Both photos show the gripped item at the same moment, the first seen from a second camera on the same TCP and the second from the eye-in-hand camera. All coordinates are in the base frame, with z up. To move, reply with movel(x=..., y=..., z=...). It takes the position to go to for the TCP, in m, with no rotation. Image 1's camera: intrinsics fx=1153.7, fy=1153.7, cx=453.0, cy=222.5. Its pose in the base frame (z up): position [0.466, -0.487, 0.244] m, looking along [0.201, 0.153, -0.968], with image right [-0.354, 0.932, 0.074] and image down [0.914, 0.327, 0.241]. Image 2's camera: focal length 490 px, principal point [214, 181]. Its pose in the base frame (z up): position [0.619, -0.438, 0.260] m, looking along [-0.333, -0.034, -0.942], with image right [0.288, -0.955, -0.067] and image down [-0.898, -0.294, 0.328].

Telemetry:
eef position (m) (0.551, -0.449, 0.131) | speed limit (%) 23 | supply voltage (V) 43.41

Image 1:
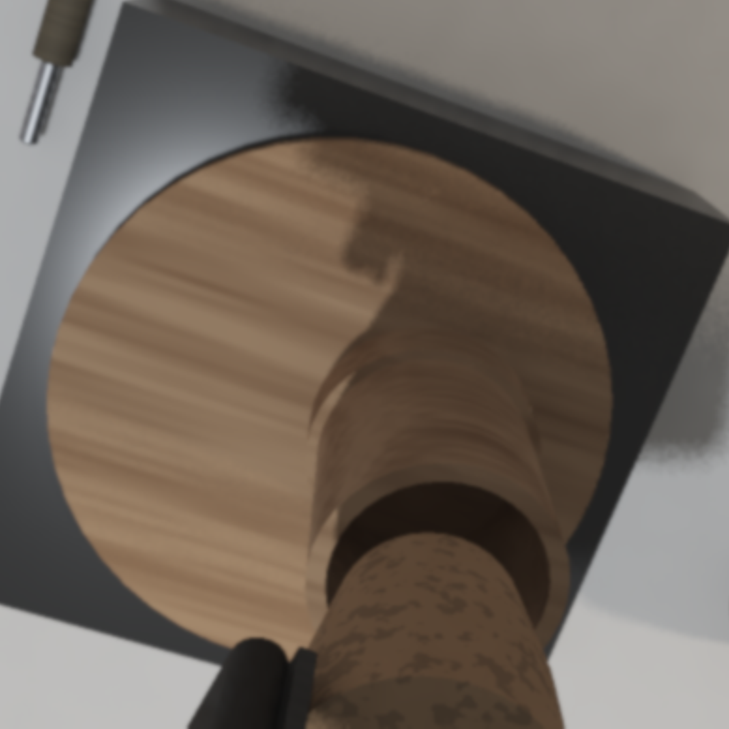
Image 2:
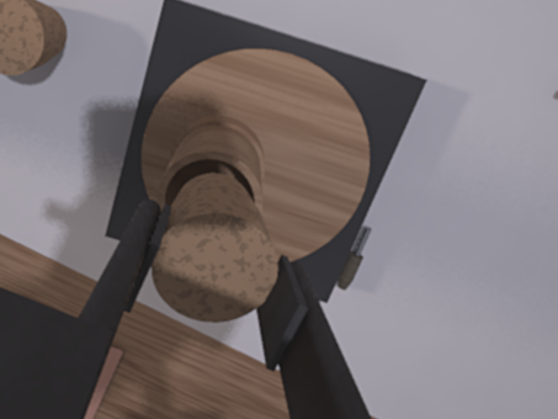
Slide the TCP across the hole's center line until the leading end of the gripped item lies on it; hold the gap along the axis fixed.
movel(x=0.550, y=-0.447, z=0.131)
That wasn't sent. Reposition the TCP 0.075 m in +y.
movel(x=0.551, y=-0.374, z=0.131)
